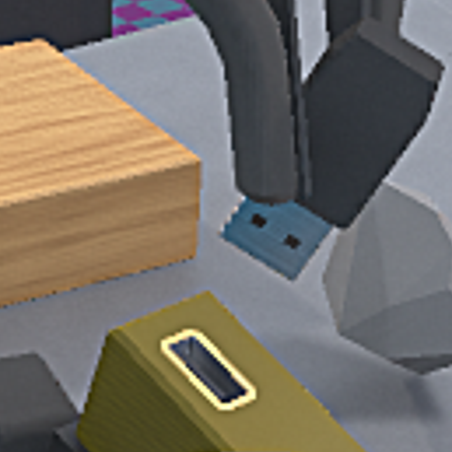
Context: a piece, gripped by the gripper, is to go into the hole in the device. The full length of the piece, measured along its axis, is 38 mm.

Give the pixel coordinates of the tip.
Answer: (259,251)

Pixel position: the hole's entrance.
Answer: (208,369)

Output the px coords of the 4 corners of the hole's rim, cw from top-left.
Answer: (166,346), (193,334), (250,393), (222,405)

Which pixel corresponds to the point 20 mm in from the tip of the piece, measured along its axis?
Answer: (332,147)

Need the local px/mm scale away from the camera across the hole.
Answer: 4.9

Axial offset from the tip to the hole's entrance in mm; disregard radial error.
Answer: 21.8 mm

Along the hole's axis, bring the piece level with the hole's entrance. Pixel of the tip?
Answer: (218,362)

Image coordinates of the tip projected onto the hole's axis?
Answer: (249,257)

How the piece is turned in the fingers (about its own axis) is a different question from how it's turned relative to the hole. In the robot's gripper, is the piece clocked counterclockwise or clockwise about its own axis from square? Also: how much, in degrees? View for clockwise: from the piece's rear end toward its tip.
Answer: 31 degrees counterclockwise

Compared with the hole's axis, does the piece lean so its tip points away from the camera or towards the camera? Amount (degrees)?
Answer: 4 degrees towards

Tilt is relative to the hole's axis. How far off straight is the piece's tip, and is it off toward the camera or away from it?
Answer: 4°, toward the camera

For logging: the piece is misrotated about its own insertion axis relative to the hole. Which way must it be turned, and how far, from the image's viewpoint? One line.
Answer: clockwise 31 degrees

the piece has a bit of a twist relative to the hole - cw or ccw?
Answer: ccw

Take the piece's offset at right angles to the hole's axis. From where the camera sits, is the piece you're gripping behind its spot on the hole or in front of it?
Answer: Behind

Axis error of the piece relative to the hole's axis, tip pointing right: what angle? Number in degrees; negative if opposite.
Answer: -12

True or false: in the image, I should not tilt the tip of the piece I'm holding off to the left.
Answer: True
